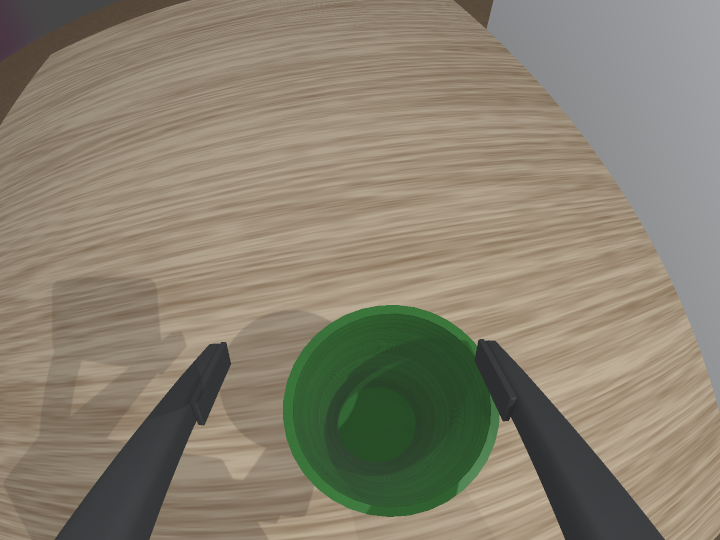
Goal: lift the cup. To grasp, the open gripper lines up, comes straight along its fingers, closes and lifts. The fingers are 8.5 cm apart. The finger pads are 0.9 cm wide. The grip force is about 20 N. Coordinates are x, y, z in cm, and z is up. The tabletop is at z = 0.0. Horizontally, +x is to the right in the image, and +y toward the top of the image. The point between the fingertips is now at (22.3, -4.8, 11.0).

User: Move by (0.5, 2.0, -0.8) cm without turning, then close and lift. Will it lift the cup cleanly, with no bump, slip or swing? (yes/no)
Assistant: no

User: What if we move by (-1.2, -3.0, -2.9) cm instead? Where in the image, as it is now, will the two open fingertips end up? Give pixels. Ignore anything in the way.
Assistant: (217, 439) and (429, 442)

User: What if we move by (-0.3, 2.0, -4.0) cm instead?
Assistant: (254, 334) and (437, 332)

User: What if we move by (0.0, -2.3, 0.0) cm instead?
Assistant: (222, 417) and (481, 414)

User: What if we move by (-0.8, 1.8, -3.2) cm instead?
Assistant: (239, 331) and (431, 330)

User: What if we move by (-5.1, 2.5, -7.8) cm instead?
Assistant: (195, 341) and (337, 344)

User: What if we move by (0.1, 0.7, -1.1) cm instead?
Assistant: (244, 342) and (467, 339)

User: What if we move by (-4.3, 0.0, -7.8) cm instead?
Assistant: (203, 384) and (352, 389)
